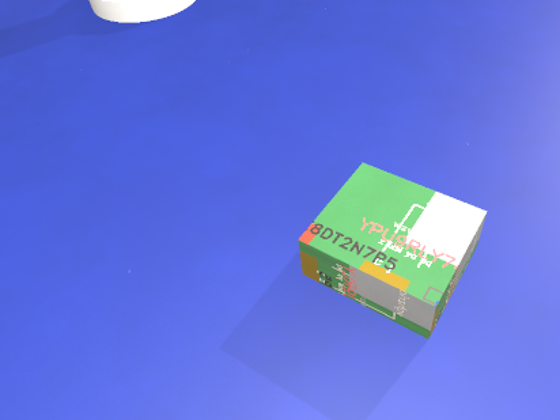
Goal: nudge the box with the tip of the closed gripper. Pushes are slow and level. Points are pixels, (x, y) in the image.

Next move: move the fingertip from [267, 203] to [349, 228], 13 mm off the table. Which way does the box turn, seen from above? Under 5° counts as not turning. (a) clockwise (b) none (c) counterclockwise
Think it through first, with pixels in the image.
In the image, it goes mostly right.
The center of mass is at [392, 243].
The push's line passes through the center of mass.
Pushing right, through the center of mass, slides it with almost no turn.
Answer: b
